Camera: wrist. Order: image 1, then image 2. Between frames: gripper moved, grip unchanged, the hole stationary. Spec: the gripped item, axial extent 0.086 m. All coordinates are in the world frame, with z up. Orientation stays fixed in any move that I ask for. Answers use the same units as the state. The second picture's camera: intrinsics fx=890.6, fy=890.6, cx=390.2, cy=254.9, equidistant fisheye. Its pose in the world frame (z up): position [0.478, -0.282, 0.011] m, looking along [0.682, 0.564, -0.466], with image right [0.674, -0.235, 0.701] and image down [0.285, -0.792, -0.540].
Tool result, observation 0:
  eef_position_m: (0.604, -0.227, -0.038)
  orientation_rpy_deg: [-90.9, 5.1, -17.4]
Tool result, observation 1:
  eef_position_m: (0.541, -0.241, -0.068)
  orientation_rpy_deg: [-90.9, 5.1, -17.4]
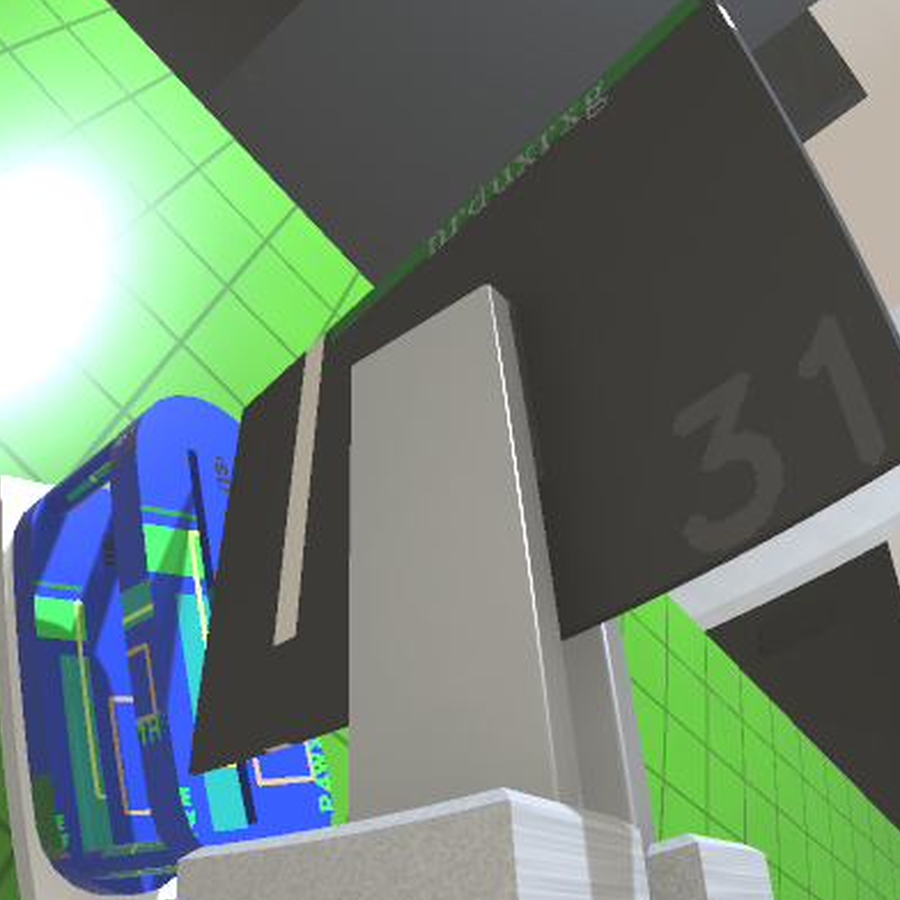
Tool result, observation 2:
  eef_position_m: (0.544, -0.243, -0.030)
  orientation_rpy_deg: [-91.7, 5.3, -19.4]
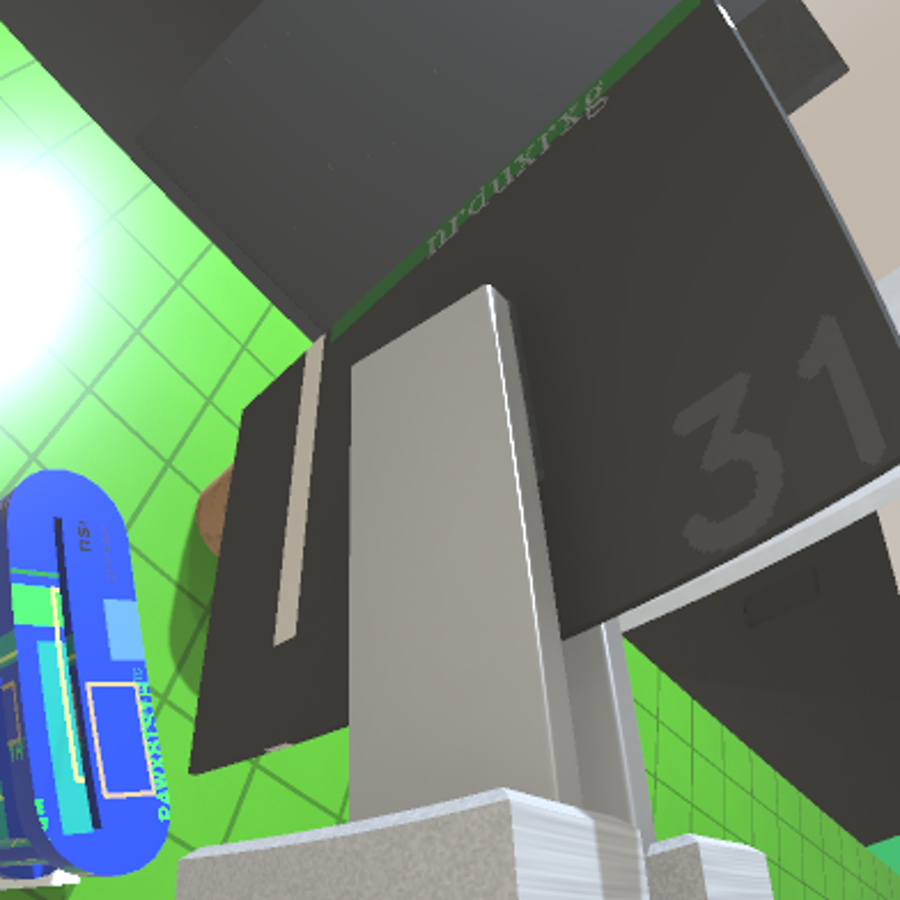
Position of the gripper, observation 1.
(0.541, -0.241, -0.068)

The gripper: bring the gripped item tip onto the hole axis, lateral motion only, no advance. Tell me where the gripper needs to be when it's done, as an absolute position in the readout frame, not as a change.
(0.546, -0.245, -0.030)

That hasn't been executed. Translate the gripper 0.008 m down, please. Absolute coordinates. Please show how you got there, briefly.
Now at (0.544, -0.243, -0.030)
Move by (0.000, 0.000, -0.008)
x: 0.544 + 0.000 = 0.544
y: -0.243 + 0.000 = -0.243
z: -0.030 - 0.008 = -0.038
Final answer: (0.544, -0.243, -0.038)
